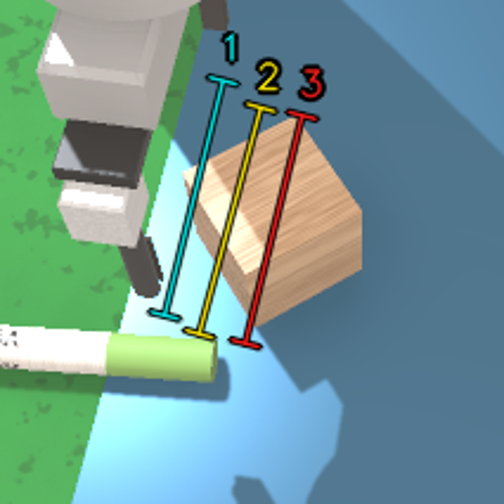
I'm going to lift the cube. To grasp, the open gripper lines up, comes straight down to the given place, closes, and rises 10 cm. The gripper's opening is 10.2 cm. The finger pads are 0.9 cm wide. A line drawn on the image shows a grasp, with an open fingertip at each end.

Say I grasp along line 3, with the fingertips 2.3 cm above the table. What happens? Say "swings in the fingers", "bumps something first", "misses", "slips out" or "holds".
holds
